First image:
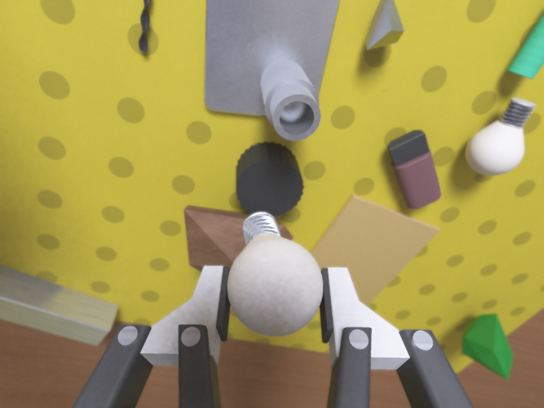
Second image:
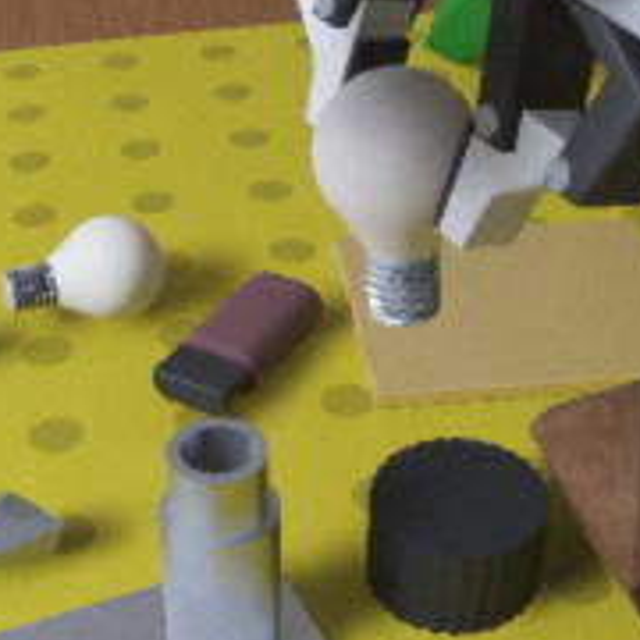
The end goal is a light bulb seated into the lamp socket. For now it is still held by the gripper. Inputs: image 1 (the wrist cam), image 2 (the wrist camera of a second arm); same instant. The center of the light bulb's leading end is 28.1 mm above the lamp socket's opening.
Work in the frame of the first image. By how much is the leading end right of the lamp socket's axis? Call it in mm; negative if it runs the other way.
-20.7
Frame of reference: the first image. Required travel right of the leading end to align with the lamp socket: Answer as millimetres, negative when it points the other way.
20.7
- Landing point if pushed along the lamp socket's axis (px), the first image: [255, 182]
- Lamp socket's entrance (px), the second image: [217, 449]
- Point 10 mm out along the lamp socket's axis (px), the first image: [301, 129]
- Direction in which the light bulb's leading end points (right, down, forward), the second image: [0.12, 0.83, 0.55]
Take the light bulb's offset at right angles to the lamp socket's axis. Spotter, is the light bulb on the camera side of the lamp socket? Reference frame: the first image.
No
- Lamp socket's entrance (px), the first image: [296, 118]
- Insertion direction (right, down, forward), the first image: [-0.08, -0.58, 0.81]
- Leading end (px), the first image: [259, 224]
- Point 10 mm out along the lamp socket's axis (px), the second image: [215, 403]
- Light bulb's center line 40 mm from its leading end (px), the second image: [394, 76]
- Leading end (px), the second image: [405, 309]
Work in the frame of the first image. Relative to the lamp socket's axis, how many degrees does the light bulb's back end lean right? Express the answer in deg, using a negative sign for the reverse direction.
6
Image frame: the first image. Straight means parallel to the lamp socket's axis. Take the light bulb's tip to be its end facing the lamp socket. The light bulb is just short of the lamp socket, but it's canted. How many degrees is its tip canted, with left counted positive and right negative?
+6°
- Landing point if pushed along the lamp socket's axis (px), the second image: [398, 445]
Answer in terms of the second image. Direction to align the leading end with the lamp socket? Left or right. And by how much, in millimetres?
Left, 31.3 mm
